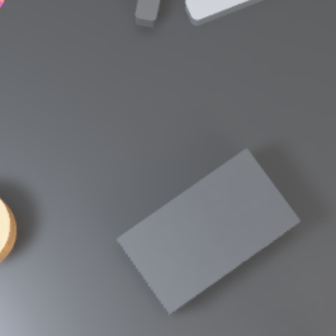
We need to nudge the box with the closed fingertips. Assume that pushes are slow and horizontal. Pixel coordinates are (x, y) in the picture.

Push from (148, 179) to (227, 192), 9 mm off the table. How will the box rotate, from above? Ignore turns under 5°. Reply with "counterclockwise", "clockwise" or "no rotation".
clockwise
